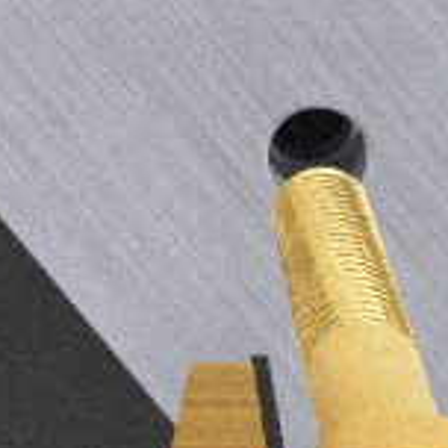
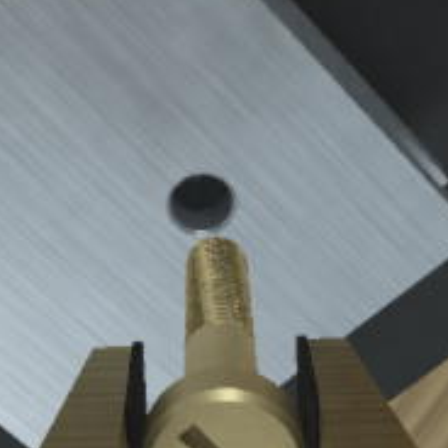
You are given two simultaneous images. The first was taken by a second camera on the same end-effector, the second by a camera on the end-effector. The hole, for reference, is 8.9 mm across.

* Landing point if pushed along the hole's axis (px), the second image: x=207, y=201
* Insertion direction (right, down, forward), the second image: [-0.07, -0.47, 0.88]
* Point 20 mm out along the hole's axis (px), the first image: x=332, y=210
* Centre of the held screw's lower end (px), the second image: x=216, y=263
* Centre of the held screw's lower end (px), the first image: x=320, y=210

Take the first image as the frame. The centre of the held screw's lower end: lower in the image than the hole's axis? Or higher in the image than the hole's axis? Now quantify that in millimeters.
0.5 mm lower
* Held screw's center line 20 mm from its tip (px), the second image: x=219, y=325

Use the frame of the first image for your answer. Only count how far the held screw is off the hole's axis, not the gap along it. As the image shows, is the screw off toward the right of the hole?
No

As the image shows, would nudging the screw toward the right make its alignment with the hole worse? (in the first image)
No
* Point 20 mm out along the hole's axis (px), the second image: x=211, y=276
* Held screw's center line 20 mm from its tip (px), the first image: x=350, y=321
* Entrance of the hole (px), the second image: x=202, y=204
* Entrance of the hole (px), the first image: x=318, y=157
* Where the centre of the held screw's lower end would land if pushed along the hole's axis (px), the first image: x=309, y=163
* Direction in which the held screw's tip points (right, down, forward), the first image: [0.00, -0.27, 0.96]

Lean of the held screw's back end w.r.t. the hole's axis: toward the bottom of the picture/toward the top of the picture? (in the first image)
Down

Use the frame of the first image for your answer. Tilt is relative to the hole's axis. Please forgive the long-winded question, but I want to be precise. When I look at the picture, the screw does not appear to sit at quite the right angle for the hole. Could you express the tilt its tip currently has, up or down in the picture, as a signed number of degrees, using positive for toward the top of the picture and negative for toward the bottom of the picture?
+9°

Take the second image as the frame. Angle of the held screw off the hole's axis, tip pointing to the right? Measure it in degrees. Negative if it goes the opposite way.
2

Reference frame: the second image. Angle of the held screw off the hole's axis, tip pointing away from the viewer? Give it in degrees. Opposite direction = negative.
9
